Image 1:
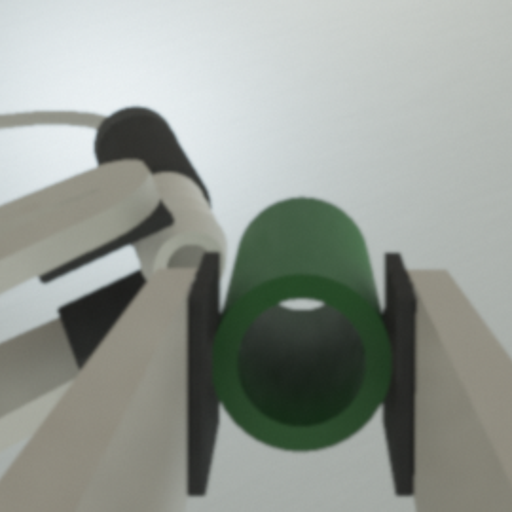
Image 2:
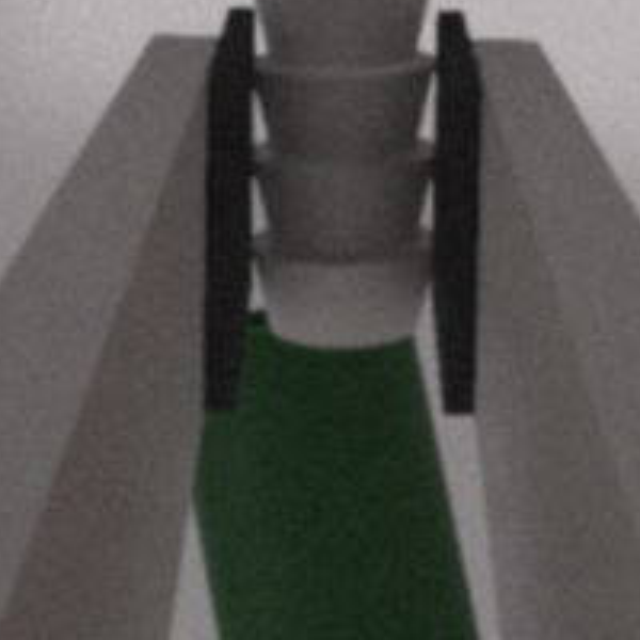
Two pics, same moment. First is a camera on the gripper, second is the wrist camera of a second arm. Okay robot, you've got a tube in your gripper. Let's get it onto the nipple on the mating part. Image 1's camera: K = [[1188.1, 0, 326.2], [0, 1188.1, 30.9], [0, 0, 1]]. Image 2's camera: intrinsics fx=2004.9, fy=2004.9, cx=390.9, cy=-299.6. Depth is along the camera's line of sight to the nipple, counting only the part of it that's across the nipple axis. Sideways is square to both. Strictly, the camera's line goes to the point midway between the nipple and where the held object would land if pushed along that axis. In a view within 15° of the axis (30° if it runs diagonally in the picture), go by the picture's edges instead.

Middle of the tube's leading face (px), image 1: [302, 262]
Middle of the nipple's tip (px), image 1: [190, 266]
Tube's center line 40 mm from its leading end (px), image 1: [301, 348]
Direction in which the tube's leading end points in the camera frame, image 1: [-0.02, -0.05, 1.00]
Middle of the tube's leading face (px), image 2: [283, 312]
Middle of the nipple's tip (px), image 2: [345, 323]
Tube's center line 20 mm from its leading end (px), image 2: [337, 578]
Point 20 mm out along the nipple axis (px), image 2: [348, 606]
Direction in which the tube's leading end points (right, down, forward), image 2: [-0.22, -0.96, 0.19]
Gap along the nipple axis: 3.7 mm
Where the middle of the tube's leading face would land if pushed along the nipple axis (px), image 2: [282, 265]
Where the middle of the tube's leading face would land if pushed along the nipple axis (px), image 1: [296, 253]

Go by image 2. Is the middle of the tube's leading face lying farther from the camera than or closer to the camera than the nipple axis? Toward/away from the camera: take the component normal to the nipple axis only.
Farther

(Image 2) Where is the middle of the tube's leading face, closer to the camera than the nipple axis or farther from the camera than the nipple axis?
Farther

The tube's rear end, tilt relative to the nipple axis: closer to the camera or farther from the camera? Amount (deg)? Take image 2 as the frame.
Closer, 12°

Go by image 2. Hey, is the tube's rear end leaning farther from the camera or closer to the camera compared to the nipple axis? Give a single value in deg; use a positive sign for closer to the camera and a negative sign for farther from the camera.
12

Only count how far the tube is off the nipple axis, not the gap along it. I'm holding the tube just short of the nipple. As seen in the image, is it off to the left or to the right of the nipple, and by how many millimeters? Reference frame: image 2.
To the left, 4.6 mm

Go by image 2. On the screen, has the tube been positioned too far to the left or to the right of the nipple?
It has been positioned too far to the left.

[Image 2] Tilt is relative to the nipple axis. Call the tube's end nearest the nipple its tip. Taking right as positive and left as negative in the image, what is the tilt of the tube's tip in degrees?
-12°

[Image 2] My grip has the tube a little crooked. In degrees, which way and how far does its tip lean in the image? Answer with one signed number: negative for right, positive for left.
12°
